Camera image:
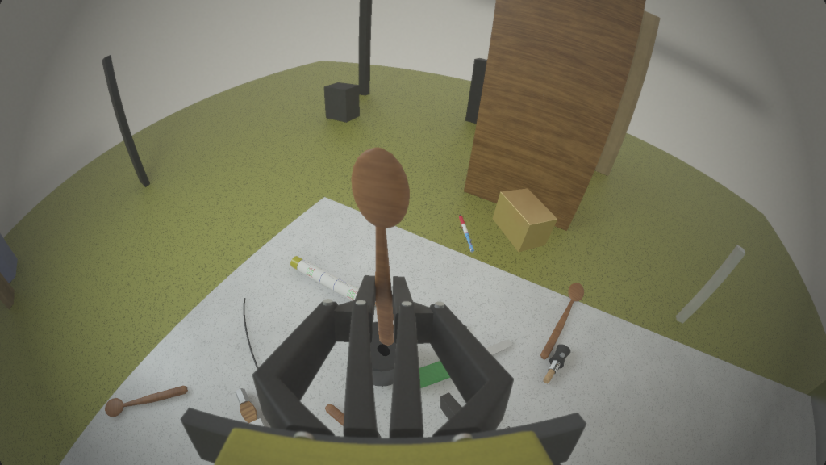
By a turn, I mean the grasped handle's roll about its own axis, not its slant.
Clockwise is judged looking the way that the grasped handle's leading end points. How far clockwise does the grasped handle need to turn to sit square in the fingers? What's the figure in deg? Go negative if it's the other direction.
-20
